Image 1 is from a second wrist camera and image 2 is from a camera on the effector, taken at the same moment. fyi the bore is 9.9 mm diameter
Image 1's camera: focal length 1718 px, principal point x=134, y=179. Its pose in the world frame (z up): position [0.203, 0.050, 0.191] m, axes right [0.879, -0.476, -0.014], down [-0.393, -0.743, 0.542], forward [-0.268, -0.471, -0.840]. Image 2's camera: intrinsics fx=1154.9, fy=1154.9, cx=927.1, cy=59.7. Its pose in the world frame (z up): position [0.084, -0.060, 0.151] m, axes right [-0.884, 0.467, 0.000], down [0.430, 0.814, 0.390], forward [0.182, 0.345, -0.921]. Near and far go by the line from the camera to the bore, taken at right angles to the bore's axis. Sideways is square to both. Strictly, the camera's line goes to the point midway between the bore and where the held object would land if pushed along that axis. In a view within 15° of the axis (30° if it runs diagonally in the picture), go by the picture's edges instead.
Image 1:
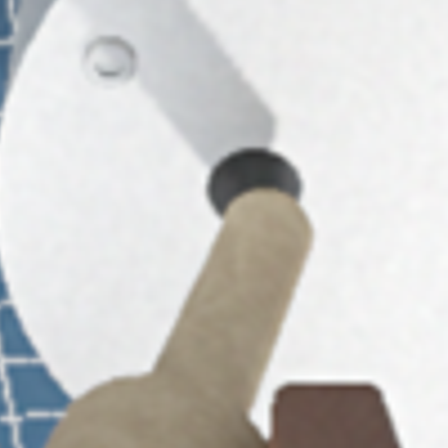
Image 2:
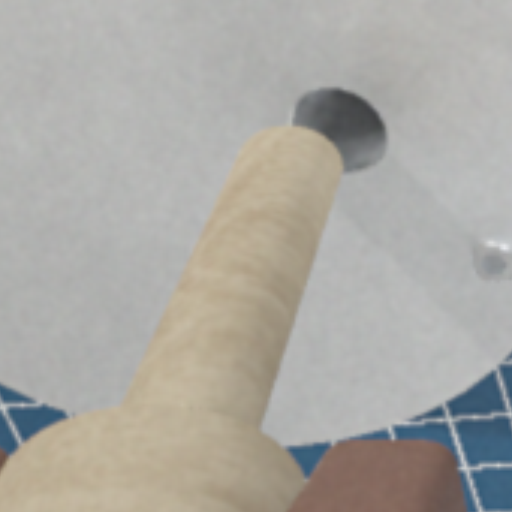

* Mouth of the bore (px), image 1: x=254, y=189
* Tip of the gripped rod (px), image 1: x=269, y=232
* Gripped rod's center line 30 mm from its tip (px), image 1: x=201, y=391
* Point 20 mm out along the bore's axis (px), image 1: x=263, y=305
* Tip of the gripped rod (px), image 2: x=290, y=165
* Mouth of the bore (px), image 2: x=338, y=131
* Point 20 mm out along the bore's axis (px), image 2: x=234, y=230
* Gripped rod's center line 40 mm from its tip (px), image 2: x=168, y=477
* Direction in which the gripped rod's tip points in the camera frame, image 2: [-0.25, -0.48, 0.84]
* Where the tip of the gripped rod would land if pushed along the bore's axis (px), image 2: x=327, y=131
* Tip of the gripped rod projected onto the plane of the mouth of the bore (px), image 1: x=265, y=189

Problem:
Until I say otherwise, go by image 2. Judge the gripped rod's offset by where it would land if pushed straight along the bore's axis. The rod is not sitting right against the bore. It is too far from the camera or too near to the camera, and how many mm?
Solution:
Too far from the camera, by 1 mm.

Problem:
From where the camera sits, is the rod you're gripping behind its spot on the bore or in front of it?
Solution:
Behind

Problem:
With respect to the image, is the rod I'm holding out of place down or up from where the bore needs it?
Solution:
up

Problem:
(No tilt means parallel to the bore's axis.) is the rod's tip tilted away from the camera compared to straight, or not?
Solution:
yes

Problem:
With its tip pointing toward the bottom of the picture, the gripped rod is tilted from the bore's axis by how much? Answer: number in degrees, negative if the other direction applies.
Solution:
-14

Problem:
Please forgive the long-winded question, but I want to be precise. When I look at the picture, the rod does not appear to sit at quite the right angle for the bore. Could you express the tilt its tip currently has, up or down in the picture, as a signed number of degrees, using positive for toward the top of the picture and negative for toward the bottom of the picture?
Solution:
+14°

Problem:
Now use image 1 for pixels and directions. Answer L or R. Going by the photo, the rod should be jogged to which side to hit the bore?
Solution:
L

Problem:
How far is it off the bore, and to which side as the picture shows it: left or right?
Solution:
1 mm to the right
